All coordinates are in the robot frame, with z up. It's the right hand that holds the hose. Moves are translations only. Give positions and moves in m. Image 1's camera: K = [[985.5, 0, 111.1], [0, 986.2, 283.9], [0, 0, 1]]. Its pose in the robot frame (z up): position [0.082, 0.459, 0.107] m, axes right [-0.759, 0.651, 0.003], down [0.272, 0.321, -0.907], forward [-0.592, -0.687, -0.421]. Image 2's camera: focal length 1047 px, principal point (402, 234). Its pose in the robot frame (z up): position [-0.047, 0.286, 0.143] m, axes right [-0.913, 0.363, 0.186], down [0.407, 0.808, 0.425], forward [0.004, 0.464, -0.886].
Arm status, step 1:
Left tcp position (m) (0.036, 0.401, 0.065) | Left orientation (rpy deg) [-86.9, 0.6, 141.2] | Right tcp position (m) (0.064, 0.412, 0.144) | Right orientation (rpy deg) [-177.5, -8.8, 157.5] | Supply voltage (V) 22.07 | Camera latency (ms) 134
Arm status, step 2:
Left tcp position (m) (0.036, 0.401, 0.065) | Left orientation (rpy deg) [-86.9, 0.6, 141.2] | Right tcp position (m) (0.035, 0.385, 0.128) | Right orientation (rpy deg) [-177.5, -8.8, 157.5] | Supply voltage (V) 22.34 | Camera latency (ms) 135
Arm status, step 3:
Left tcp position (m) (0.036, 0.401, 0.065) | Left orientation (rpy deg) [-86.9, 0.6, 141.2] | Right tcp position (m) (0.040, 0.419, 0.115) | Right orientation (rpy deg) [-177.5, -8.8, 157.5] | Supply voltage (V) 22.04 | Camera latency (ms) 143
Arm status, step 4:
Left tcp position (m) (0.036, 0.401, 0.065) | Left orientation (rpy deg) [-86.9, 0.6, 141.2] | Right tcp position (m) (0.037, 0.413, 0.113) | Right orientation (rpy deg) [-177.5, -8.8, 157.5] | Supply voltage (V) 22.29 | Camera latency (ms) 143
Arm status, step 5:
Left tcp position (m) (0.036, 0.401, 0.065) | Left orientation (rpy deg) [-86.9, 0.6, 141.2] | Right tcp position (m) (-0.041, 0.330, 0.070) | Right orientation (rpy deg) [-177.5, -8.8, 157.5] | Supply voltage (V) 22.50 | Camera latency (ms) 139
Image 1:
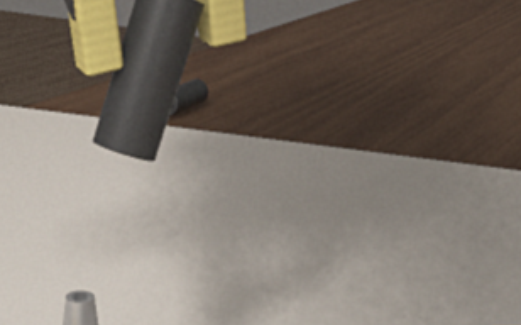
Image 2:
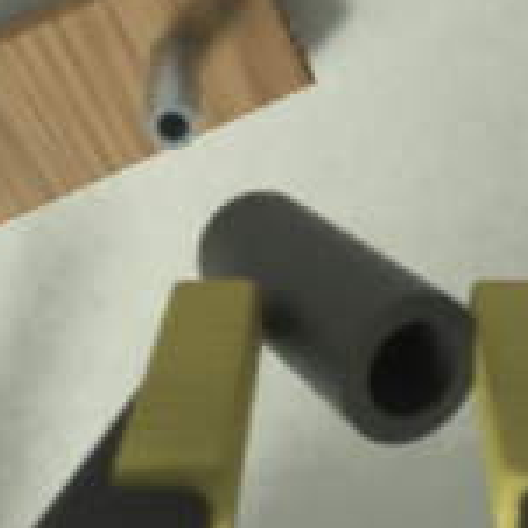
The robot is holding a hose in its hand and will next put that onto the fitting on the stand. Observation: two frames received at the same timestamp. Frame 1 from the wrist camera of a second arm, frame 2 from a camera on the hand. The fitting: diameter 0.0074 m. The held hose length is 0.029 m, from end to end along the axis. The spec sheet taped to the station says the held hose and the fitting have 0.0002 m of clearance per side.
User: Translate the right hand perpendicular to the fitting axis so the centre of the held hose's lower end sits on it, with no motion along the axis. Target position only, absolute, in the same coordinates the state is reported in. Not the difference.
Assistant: (-0.035, 0.325, 0.070)
